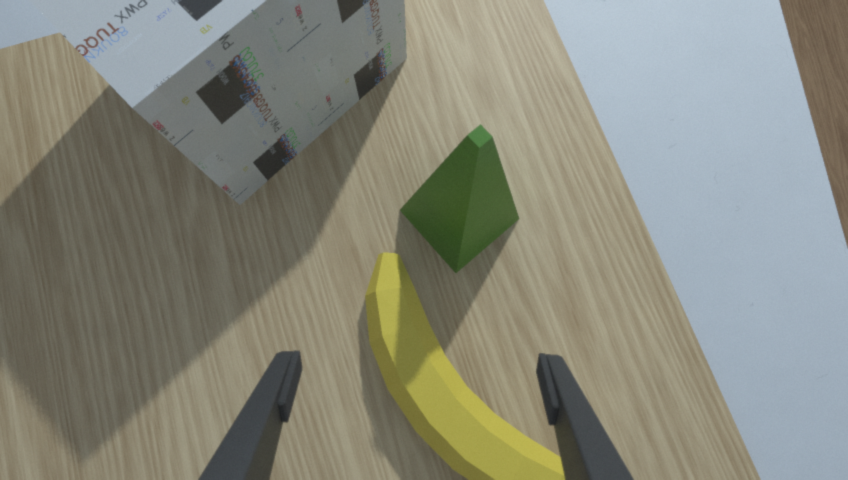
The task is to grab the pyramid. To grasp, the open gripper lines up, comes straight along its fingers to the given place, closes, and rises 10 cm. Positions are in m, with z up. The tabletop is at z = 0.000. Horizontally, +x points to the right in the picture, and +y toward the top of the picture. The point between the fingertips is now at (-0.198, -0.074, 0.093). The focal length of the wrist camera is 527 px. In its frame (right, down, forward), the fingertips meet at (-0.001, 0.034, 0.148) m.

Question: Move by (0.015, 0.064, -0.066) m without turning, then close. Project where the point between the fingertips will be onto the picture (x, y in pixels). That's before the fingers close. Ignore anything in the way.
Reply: (454, 209)

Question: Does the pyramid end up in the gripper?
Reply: No

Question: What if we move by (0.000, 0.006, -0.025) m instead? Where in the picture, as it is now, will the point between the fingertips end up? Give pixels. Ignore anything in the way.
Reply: (419, 342)

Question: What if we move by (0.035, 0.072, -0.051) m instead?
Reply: (506, 181)

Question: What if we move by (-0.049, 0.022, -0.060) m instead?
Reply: (298, 306)

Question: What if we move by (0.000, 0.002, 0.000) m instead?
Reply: (419, 352)

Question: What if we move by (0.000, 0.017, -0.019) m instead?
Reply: (419, 306)

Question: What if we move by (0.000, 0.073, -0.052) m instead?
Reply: (419, 178)

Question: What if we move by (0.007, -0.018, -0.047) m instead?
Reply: (439, 412)

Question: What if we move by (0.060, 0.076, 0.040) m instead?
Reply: (667, 36)
